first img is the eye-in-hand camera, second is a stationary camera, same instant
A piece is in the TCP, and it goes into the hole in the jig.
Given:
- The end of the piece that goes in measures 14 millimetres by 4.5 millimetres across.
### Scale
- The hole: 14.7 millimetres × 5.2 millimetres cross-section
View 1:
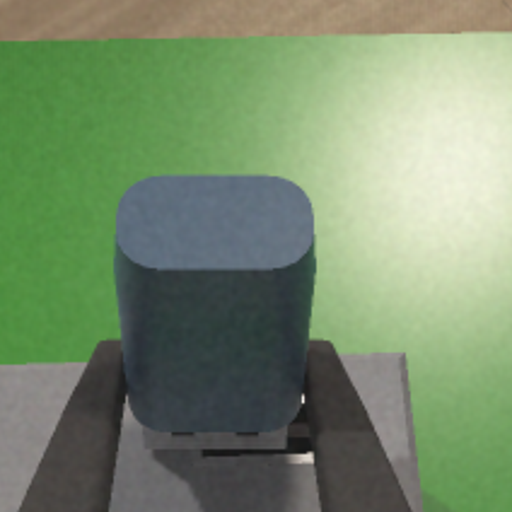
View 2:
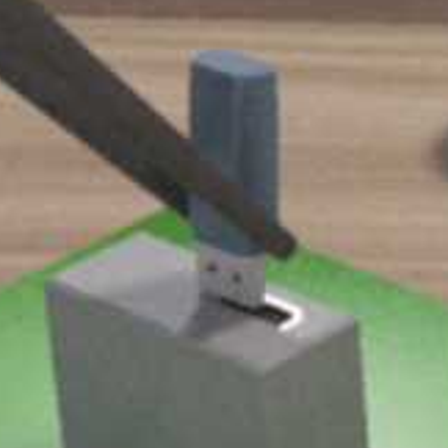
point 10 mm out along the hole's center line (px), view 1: (282, 400)
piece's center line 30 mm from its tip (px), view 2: (233, 119)
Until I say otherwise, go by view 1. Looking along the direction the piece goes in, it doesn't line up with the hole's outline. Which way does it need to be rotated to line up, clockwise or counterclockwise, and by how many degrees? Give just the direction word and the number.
counterclockwise 3.1
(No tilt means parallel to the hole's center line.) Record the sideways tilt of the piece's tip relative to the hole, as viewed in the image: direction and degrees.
Right, 4.8°
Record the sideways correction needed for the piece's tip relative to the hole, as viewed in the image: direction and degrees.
Left, 4.8°
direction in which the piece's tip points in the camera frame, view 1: [0.00, 0.58, 0.82]
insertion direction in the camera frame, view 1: [-0.05, 0.45, 0.89]
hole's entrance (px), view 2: (260, 308)
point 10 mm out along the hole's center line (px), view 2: (255, 253)
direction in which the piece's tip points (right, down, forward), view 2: [-0.02, 0.96, 0.29]
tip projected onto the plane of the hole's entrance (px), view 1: (214, 431)
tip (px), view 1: (214, 429)
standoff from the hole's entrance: 0.7 mm
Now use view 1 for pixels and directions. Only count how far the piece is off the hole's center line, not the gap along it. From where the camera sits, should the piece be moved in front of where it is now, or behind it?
behind
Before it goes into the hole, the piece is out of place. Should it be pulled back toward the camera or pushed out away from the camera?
Pushed out
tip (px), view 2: (235, 294)
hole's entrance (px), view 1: (273, 429)
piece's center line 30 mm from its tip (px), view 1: (214, 280)
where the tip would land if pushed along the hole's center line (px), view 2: (235, 298)
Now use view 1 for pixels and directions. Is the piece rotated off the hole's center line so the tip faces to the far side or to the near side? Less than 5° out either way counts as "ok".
near side
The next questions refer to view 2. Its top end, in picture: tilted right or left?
right
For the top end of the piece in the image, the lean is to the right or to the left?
right
